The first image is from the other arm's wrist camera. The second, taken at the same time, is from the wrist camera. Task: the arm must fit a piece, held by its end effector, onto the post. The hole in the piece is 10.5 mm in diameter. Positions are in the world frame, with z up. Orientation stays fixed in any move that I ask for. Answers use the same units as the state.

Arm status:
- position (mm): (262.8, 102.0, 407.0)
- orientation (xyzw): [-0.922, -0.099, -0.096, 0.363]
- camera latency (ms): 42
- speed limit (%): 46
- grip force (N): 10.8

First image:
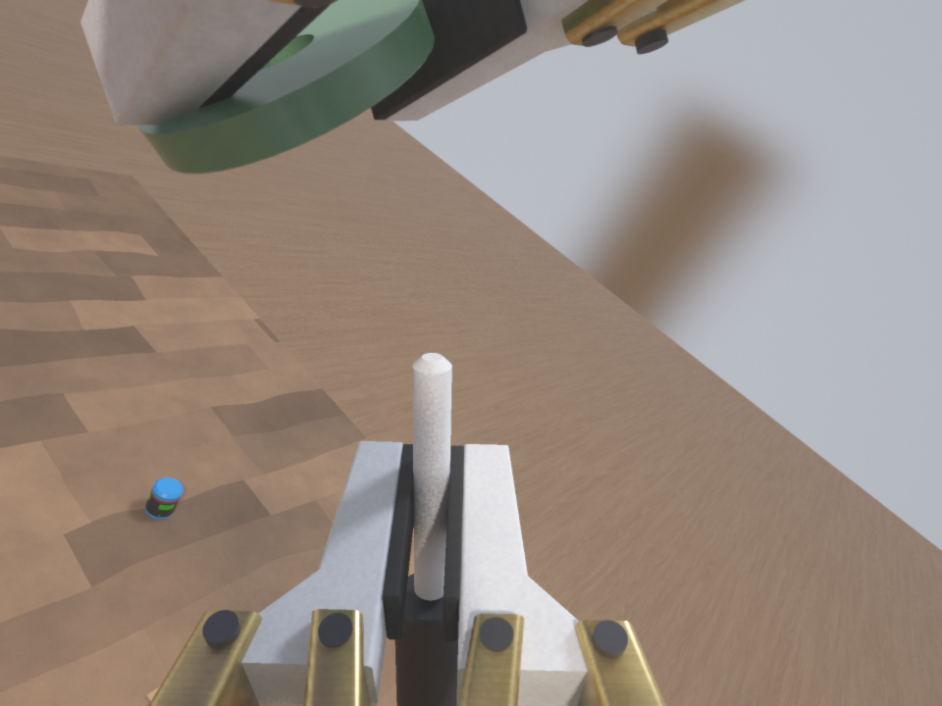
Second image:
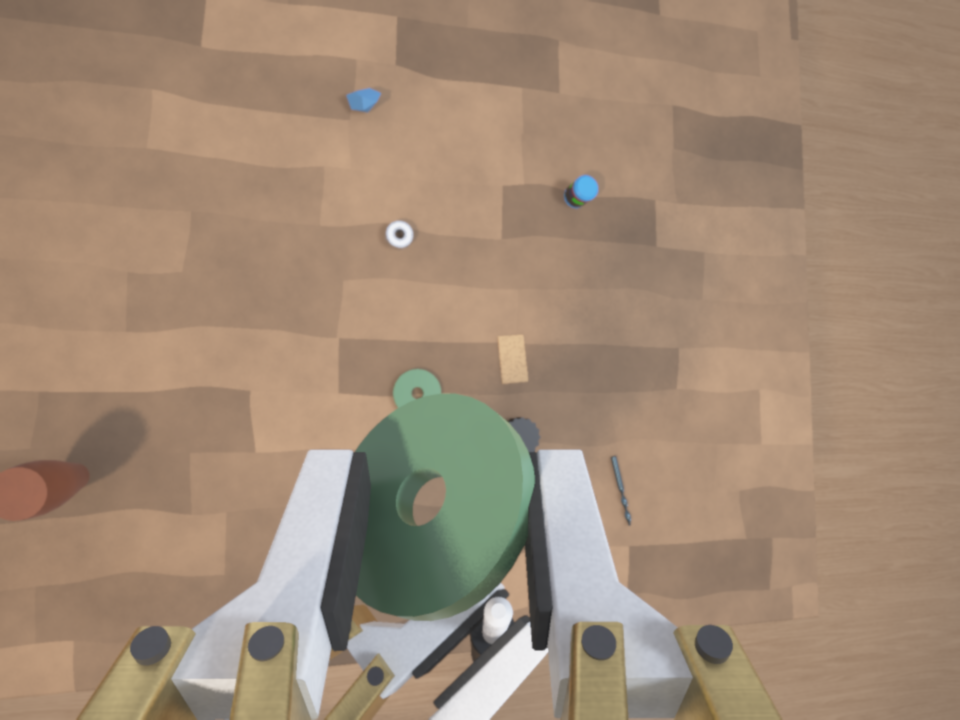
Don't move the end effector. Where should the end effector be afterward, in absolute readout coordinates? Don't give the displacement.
(262.8, 102.0, 407.0)
